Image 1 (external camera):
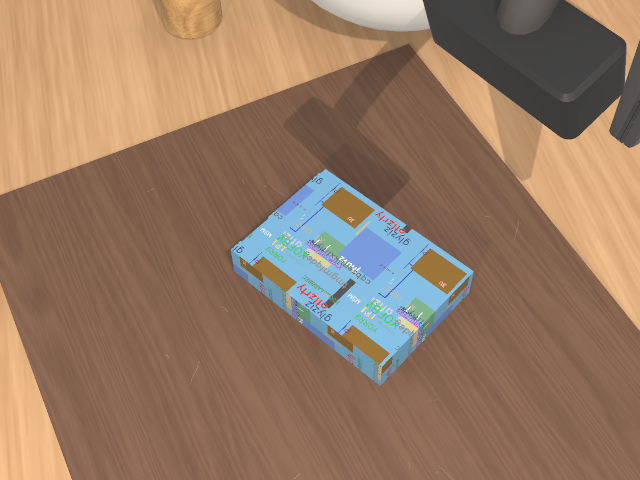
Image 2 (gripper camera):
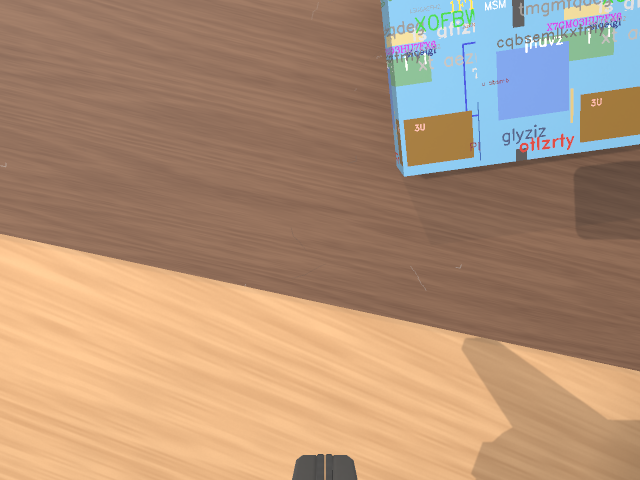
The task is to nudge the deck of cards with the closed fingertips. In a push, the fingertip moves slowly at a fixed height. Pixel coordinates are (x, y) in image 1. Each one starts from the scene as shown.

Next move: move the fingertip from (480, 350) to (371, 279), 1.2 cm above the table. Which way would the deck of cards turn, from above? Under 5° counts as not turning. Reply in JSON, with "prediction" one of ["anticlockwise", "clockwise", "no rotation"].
{"prediction": "no rotation"}

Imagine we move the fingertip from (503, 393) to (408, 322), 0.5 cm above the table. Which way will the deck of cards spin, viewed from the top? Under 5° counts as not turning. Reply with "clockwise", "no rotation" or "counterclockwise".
no rotation

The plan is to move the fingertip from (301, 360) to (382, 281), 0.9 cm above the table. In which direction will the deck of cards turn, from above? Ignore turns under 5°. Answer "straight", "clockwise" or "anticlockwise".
anticlockwise

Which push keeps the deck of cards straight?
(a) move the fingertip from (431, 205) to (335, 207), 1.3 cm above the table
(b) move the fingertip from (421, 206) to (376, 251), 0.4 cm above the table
(b)
